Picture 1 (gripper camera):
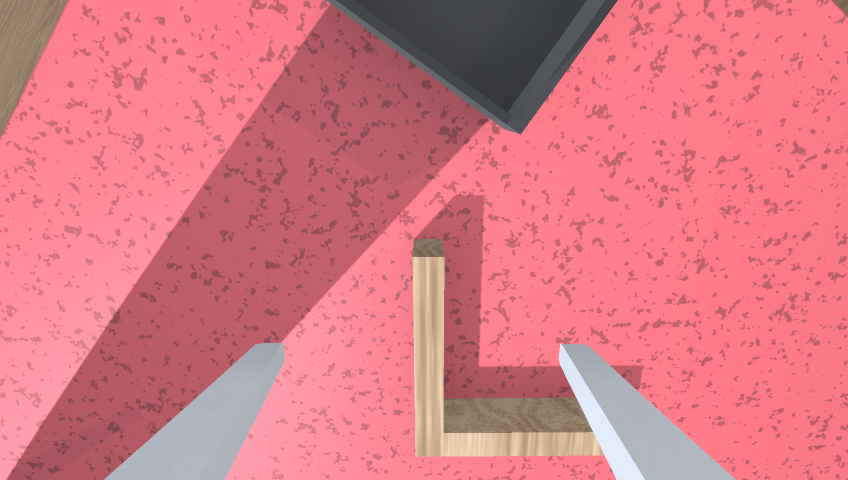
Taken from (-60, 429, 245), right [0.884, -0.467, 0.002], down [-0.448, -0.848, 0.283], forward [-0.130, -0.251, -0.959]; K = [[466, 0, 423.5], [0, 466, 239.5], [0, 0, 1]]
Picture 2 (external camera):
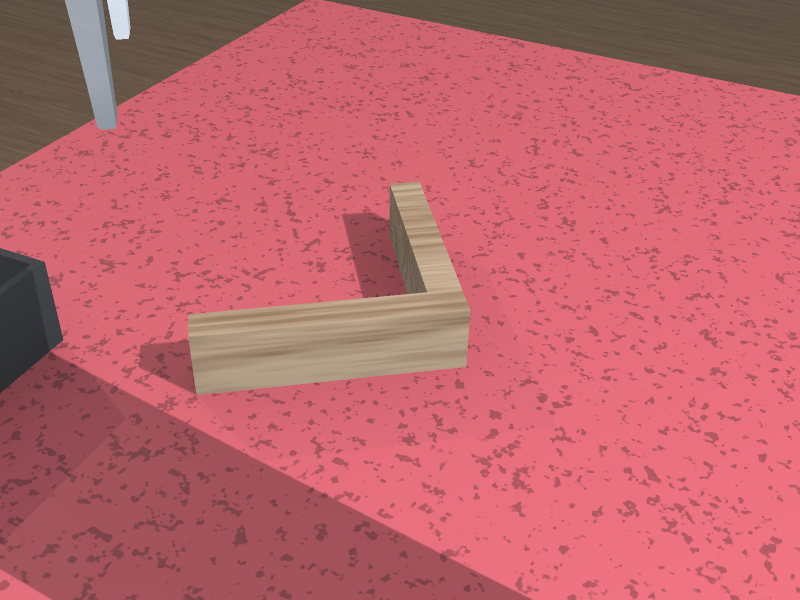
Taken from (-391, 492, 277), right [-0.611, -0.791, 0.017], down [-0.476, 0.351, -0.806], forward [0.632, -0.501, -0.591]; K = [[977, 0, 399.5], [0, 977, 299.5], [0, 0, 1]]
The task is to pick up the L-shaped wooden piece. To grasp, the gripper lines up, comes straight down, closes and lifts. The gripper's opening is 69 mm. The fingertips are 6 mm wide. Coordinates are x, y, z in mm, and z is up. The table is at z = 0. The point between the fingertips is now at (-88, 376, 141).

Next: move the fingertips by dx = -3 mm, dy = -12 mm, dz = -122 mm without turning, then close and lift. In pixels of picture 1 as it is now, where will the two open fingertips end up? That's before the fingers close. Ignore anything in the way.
(359, 248) and (495, 249)

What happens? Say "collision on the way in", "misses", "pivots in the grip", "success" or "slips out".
success

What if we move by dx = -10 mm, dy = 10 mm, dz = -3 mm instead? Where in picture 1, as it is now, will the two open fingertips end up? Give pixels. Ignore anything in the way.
(234, 330) and (504, 331)

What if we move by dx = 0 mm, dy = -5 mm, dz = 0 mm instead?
(295, 366) and (567, 367)

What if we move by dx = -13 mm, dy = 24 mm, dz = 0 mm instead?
(182, 294) and (468, 295)

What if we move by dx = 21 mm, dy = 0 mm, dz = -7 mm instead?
(361, 303) and (627, 304)

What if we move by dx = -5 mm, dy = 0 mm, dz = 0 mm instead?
(266, 359) and (540, 360)

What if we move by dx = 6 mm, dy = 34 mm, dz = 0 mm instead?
(226, 223) and (525, 225)

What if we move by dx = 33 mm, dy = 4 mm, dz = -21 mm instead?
(396, 253) and (641, 254)
